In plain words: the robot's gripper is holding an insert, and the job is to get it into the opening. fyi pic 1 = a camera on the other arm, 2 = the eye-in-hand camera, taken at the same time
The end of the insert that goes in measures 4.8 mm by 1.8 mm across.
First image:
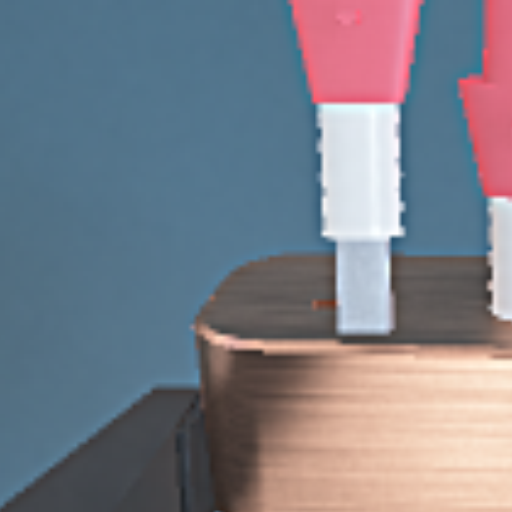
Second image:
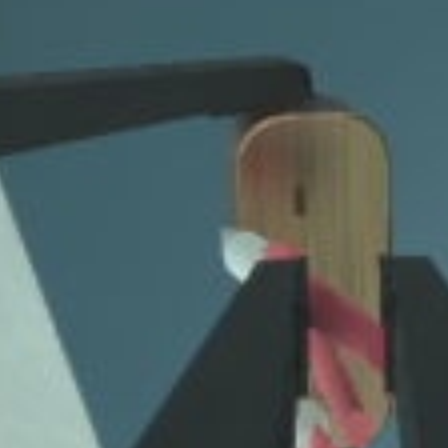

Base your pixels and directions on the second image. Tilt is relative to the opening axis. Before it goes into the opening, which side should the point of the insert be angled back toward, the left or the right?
It should be angled back toward the right.

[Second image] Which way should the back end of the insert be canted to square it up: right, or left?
It should be canted left.

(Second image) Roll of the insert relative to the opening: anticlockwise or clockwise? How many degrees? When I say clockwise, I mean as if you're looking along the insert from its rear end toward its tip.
Can't tell exactly from this view: probably between 10° clockwise and 23° anticlockwise. A closer look or another angle would help.

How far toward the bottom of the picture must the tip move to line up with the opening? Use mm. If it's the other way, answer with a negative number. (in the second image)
-6.0

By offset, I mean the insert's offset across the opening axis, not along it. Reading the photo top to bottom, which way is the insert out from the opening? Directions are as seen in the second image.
Toward the bottom

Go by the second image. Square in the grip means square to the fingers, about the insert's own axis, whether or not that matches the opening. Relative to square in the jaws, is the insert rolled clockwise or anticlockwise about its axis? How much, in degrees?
Unclear from this view: somewhere between 12° clockwise and 21° anticlockwise. A closer look or another angle would help.
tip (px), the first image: (365, 331)
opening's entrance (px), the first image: (336, 304)
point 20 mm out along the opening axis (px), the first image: (323, 110)
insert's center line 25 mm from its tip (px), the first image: (357, 56)
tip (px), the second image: (227, 242)
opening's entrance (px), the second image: (300, 200)
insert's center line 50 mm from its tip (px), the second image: (343, 322)
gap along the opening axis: 2.5 mm
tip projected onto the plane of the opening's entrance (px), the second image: (226, 238)
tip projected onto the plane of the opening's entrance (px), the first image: (367, 356)

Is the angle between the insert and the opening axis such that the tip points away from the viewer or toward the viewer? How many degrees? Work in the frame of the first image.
toward, 13°
